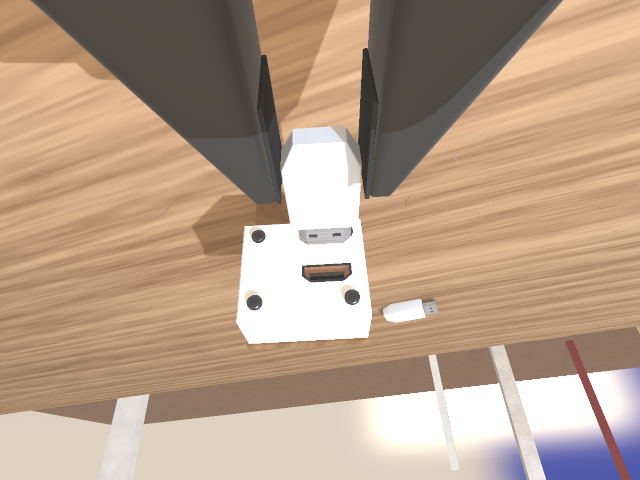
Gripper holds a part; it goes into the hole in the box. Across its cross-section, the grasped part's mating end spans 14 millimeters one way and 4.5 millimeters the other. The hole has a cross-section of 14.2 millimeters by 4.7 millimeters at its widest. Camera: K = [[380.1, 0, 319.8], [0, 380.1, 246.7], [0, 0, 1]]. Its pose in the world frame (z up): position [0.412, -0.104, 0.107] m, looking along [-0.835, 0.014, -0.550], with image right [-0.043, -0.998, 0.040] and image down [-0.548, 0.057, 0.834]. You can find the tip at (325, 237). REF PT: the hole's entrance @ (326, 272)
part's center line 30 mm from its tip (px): (320, 155)
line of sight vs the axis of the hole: 29.5 degrees
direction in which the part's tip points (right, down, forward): [0.04, 0.55, 0.83]
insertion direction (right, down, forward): [0.04, 0.55, 0.84]
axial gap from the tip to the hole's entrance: 19.6 mm
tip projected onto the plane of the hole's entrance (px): (327, 272)
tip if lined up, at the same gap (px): (324, 237)
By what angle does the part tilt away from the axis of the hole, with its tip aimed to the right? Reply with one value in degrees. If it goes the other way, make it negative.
0.0
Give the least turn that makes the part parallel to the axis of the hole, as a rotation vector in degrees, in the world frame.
[0, 0, 0]
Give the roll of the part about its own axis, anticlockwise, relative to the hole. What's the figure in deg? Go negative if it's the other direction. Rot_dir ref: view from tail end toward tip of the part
0.0
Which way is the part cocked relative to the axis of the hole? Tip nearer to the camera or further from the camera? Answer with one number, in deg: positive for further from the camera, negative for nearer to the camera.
0.0
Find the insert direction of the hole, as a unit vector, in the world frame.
[-1.00, 0.00, 0.00]
